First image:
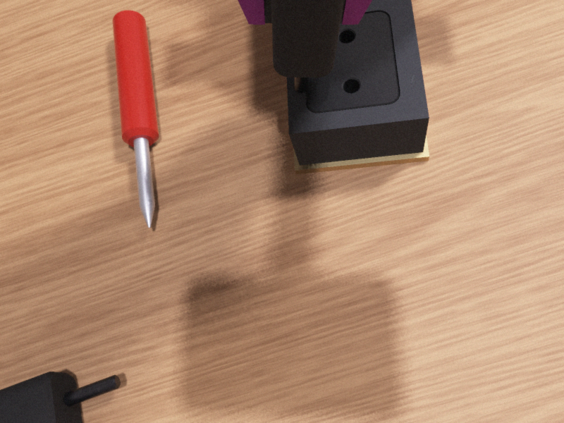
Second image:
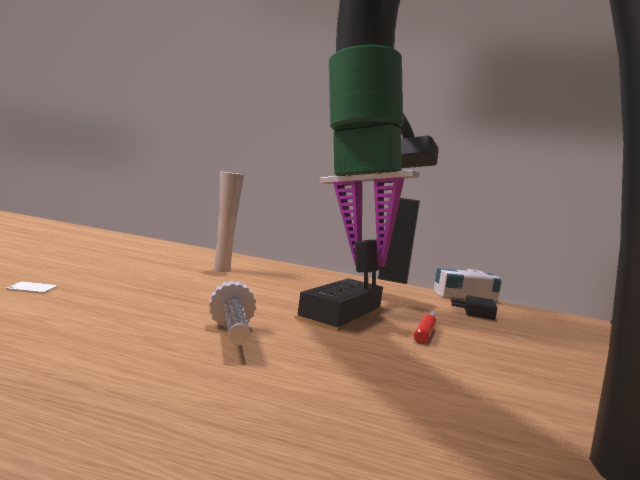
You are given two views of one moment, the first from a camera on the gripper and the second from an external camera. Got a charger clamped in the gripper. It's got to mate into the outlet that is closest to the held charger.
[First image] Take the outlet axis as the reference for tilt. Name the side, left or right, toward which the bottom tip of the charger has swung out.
left
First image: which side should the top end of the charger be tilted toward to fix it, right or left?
left
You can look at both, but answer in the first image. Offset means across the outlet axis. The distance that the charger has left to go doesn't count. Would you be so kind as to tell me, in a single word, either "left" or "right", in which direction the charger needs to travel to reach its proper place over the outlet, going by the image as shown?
right
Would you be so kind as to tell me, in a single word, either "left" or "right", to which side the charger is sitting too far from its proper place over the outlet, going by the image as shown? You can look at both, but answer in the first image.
left
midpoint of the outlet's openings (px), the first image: (348, 60)
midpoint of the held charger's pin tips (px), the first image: (300, 63)
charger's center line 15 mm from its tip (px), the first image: (302, 31)
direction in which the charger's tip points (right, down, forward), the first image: [0.00, 0.35, 0.94]
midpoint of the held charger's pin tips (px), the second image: (370, 287)
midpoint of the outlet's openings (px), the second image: (356, 285)
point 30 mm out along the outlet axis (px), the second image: (360, 257)
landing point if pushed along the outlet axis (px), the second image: (370, 288)
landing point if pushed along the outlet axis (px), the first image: (301, 66)
